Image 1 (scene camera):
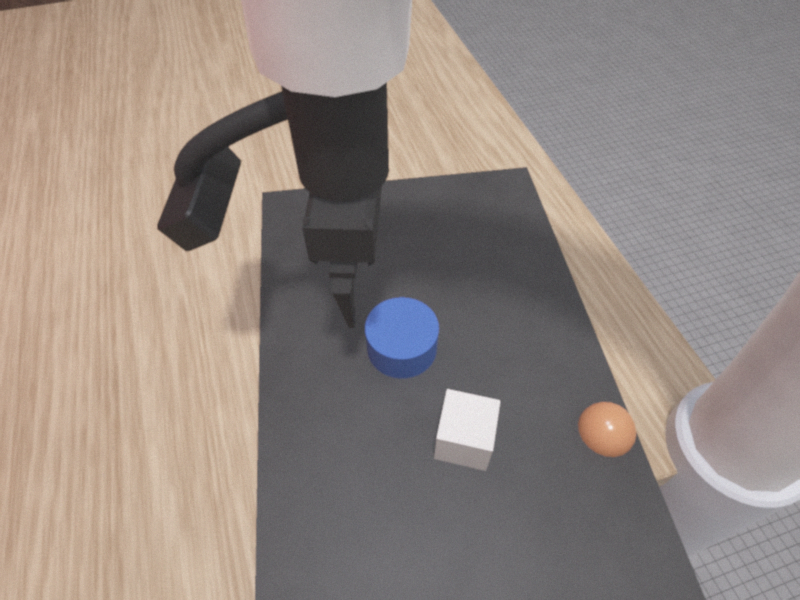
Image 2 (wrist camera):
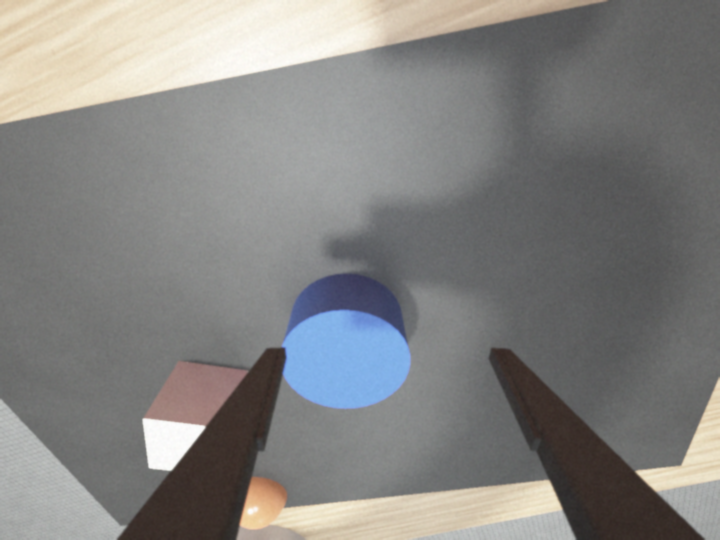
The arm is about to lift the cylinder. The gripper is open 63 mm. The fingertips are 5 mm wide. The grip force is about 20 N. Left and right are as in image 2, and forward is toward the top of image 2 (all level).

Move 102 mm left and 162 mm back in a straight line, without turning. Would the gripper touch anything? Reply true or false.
false
